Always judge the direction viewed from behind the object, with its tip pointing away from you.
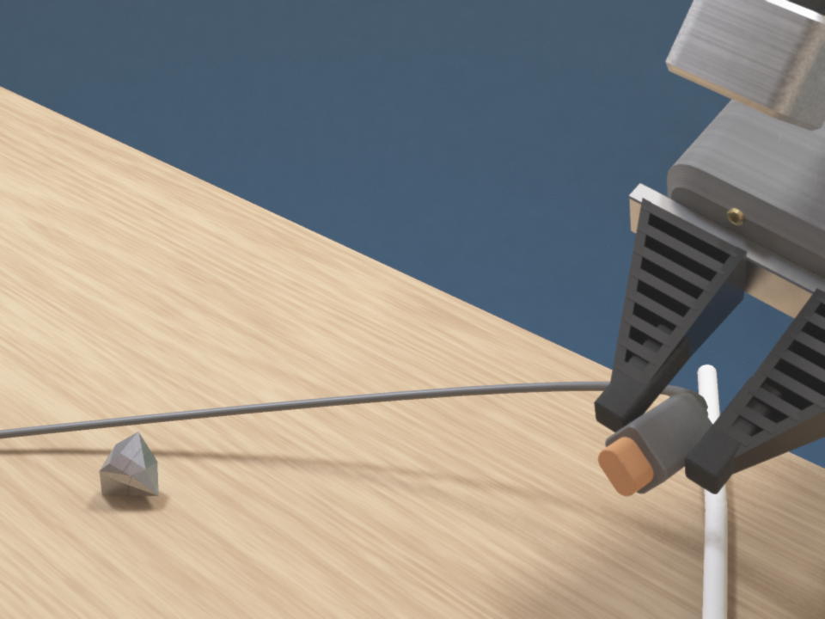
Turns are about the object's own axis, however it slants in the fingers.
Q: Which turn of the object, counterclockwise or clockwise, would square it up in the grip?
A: clockwise
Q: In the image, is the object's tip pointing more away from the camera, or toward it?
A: toward
